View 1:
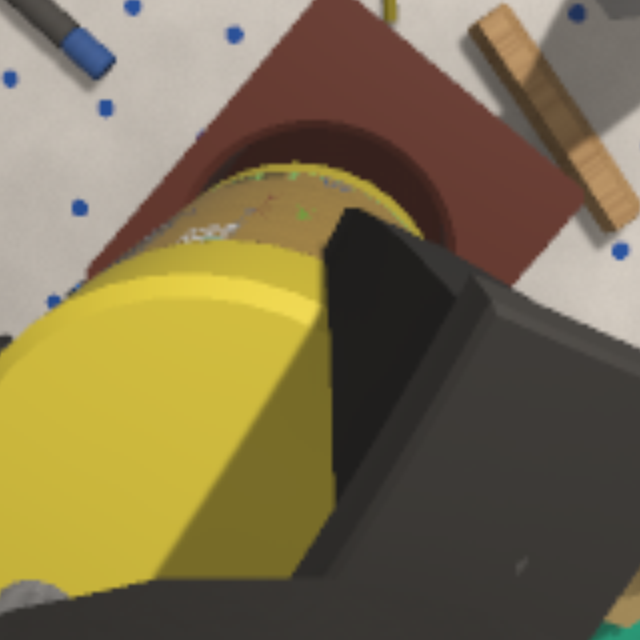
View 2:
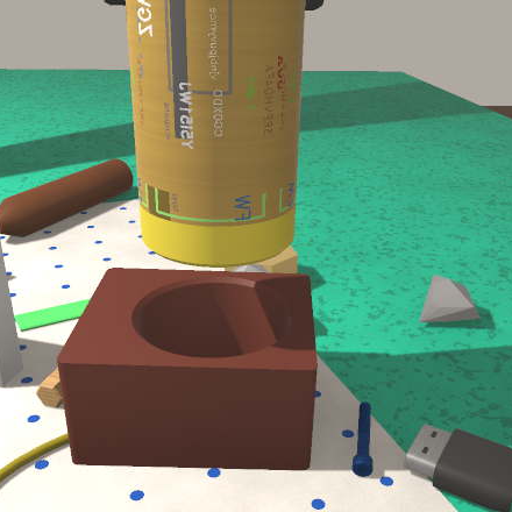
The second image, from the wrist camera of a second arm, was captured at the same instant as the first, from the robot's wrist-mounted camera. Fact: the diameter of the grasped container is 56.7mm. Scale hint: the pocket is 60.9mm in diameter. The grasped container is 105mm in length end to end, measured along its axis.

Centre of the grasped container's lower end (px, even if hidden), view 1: [295, 303]
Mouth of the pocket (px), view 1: [312, 261]
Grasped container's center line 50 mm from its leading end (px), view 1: [264, 379]
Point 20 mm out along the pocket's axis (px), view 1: [304, 280]
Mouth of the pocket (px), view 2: [214, 312]
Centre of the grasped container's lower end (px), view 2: [218, 237]
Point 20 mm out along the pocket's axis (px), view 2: [214, 267]
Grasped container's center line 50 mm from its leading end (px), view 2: [217, 102]
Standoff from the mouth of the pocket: 32.2 mm
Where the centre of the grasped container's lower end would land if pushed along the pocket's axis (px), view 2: [219, 312]
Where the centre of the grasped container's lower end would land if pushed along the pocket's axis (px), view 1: [309, 269]
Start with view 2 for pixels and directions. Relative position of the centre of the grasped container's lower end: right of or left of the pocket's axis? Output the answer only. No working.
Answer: Right
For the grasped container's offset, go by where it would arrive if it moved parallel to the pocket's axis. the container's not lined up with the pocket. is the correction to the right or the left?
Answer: to the left
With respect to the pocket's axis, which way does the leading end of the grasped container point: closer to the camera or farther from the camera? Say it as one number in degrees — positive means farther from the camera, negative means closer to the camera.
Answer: 0
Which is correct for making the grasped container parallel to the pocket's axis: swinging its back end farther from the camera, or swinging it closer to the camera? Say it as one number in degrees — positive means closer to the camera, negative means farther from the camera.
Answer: 0
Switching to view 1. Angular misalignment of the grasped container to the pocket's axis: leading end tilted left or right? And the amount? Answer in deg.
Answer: 0 degrees
